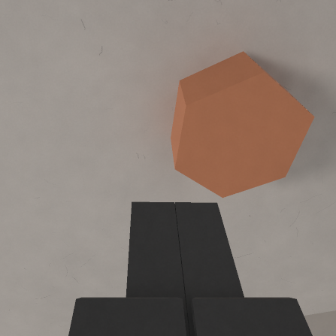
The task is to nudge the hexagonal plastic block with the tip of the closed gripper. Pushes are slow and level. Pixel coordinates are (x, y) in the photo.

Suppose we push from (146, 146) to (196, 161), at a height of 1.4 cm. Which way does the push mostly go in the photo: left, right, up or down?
right

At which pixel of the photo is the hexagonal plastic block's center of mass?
(232, 128)

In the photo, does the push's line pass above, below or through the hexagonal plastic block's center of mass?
Below it

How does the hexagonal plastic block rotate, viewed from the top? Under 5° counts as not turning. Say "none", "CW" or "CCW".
CCW
